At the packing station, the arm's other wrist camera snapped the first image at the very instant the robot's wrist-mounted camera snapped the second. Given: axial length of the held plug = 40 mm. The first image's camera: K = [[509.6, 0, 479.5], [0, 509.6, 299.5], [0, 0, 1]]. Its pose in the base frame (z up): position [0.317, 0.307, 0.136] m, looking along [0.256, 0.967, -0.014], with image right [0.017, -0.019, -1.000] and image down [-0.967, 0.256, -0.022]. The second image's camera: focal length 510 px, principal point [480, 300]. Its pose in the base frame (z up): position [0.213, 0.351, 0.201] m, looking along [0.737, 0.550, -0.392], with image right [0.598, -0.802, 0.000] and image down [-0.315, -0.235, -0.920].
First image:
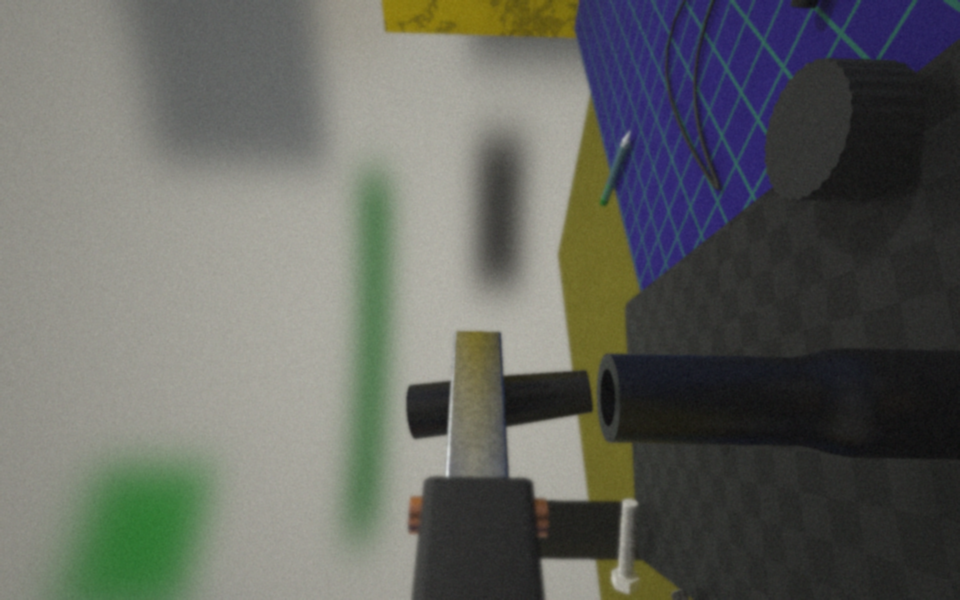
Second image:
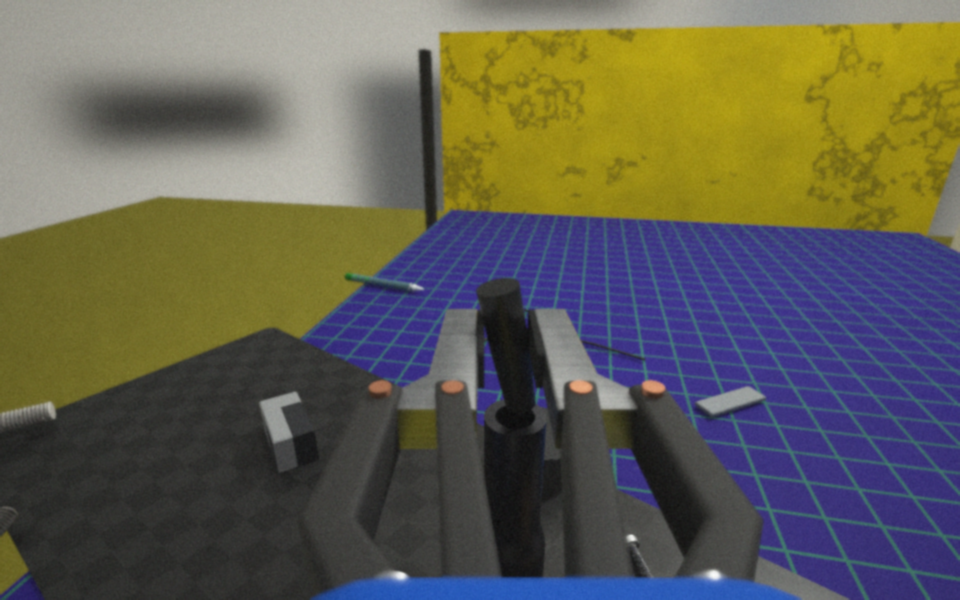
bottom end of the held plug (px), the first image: [589, 390]

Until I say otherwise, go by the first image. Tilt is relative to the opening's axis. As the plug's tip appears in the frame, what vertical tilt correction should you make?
Tip tilted down
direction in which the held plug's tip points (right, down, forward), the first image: [0.99, -0.14, -0.10]
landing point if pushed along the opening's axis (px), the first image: [608, 391]
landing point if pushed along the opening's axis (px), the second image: [520, 415]
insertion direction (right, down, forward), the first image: [1.00, 0.02, 0.01]
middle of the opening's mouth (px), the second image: [515, 416]
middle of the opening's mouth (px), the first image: [607, 397]
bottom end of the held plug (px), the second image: [520, 404]
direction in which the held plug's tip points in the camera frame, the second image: [0.19, 0.90, 0.39]
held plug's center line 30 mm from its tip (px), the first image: [455, 406]

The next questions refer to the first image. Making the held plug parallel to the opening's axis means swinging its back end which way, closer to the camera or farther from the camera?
closer

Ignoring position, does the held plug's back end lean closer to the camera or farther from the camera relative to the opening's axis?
farther
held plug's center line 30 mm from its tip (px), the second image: [503, 318]

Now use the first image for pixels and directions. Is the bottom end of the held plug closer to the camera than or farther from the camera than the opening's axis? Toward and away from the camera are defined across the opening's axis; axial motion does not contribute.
closer

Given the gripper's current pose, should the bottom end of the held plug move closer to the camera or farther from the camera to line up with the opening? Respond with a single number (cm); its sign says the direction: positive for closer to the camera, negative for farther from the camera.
-0.1
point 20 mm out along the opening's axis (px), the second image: [517, 359]

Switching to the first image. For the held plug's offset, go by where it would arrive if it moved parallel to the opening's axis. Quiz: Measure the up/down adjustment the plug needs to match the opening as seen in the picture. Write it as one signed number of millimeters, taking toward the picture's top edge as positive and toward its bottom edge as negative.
-1 mm

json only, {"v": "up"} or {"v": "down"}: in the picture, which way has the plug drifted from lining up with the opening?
{"v": "up"}
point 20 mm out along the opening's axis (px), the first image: [517, 395]
